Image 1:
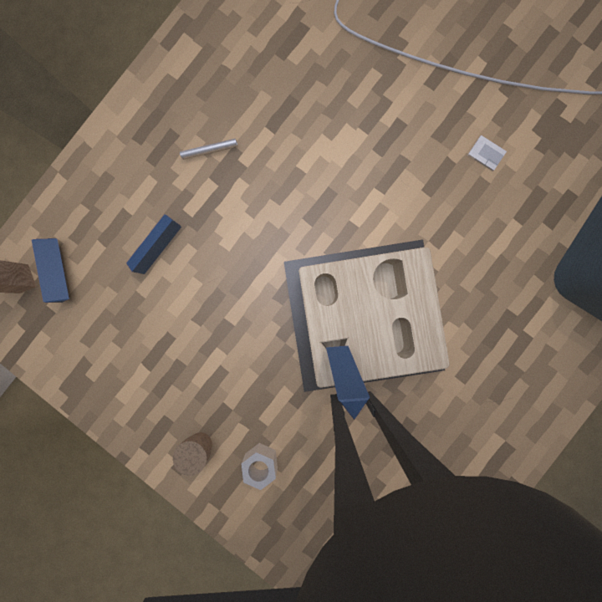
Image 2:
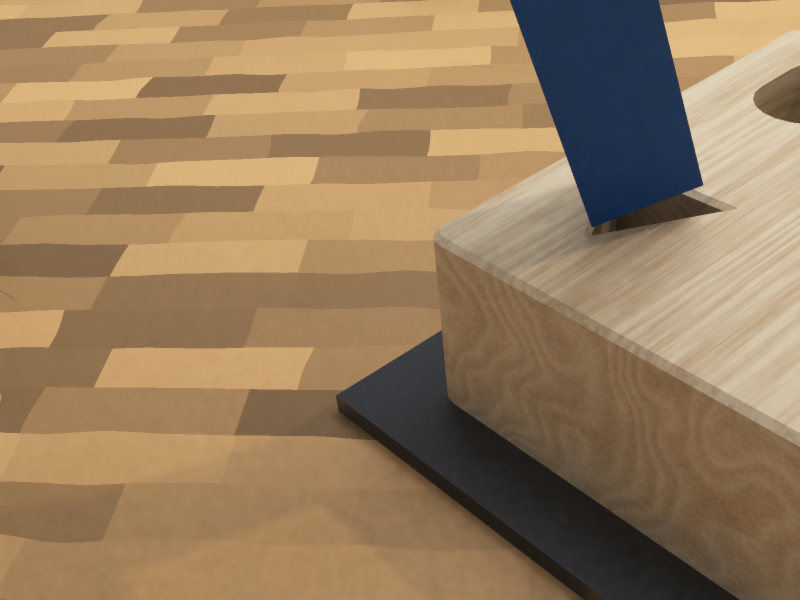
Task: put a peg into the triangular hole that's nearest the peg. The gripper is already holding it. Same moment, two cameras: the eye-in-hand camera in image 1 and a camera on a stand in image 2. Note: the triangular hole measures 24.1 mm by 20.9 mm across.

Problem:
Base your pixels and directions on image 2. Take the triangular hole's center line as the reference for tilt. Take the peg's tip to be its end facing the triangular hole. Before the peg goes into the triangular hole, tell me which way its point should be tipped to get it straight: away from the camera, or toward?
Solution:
Toward
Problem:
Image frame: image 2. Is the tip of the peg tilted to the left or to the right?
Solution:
The tip is tilted to the right.
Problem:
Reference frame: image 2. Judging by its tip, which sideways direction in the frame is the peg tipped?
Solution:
Right
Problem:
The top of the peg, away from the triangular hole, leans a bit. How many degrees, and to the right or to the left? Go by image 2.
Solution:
13° to the left
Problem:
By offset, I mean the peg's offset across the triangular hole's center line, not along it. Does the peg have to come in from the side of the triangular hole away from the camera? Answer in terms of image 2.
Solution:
No
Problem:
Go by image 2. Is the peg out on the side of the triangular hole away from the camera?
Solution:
No
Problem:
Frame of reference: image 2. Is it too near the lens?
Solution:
Yes
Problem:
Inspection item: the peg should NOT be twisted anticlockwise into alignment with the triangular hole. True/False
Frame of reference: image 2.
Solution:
False
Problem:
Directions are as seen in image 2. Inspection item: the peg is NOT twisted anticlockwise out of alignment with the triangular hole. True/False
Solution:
True
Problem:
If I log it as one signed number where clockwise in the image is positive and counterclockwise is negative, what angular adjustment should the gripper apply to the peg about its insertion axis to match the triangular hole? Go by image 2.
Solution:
-4°
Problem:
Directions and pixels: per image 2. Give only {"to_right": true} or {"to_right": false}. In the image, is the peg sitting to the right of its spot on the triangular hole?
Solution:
{"to_right": false}
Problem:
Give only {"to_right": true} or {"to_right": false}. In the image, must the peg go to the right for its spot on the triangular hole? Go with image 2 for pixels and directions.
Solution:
{"to_right": true}
